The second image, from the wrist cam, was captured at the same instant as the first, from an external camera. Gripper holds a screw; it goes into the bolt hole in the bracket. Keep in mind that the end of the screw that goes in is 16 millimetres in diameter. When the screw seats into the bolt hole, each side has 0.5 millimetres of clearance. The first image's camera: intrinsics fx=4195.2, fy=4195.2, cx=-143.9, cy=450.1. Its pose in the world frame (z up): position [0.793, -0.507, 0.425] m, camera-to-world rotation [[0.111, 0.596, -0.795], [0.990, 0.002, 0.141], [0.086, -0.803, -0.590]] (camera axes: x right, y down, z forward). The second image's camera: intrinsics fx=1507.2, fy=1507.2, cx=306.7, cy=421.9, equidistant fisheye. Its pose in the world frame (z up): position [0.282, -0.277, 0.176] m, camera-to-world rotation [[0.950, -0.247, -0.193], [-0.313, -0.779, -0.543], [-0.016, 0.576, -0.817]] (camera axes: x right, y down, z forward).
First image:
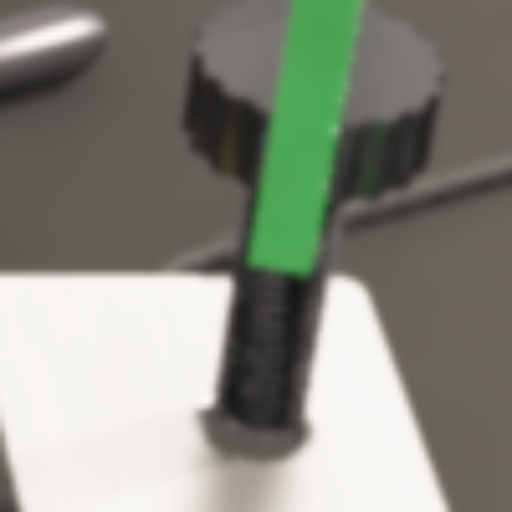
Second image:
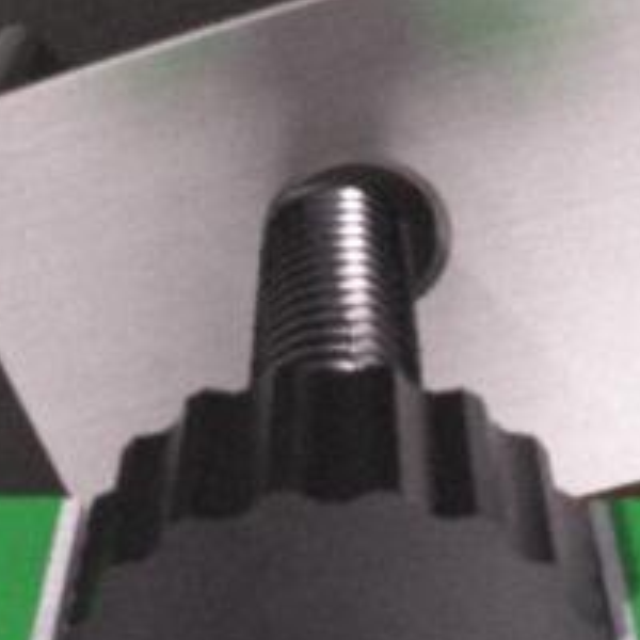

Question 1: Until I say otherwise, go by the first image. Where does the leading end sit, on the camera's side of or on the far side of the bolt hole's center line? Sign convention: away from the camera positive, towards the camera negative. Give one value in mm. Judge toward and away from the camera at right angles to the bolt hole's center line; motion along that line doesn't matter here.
2.3
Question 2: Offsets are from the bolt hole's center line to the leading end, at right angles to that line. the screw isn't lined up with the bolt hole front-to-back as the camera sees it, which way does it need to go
forward, toward the camera
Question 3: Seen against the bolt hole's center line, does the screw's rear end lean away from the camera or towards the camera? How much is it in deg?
0°
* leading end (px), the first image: (257, 410)
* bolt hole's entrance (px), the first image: (253, 426)
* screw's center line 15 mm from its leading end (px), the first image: (271, 334)
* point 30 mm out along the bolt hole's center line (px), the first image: (281, 272)
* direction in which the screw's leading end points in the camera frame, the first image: [-0.09, 0.80, 0.59]
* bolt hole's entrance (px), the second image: (357, 239)
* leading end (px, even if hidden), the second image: (335, 245)
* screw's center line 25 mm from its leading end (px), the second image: (335, 377)
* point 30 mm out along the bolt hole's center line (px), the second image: (361, 400)
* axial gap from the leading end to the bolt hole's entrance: 1.6 mm
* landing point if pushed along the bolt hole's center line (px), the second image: (335, 238)
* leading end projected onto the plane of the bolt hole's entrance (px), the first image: (256, 418)
